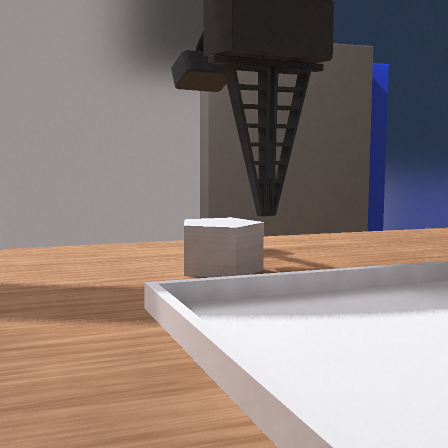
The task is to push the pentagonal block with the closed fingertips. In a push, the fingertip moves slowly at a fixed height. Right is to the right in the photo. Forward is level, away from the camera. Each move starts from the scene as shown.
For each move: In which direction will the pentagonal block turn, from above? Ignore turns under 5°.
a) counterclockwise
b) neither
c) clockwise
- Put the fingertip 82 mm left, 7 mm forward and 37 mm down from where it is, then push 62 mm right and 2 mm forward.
c
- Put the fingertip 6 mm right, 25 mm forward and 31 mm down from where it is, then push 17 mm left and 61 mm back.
c
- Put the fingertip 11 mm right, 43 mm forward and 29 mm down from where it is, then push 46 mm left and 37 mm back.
a
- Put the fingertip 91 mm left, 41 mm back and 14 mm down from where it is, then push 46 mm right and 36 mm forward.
c
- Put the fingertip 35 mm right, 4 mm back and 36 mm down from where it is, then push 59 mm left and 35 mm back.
c
